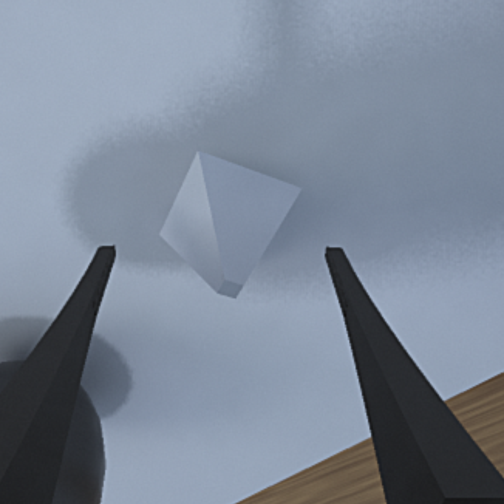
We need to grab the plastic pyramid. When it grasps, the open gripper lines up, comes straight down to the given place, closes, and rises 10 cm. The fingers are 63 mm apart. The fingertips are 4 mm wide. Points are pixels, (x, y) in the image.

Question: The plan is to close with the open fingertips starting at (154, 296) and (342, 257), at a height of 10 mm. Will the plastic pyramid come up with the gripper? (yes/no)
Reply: no
